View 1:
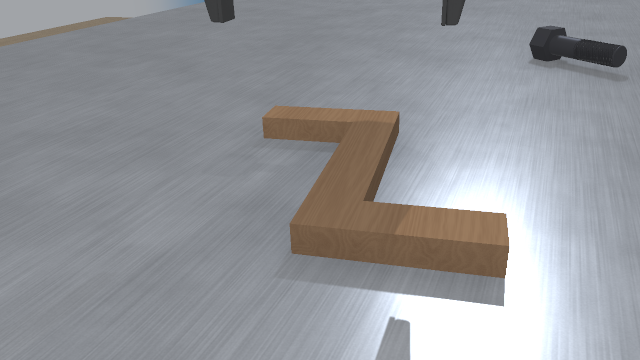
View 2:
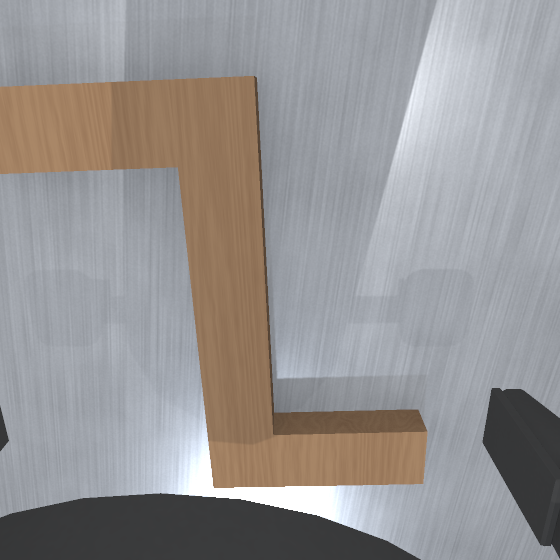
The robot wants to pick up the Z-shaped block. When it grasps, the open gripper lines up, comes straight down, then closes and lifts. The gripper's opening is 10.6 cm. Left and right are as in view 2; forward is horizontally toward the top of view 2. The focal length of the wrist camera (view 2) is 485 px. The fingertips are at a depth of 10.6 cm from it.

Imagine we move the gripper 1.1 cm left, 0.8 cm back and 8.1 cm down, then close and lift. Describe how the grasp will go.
It's held firmly, and lifts cleanly.
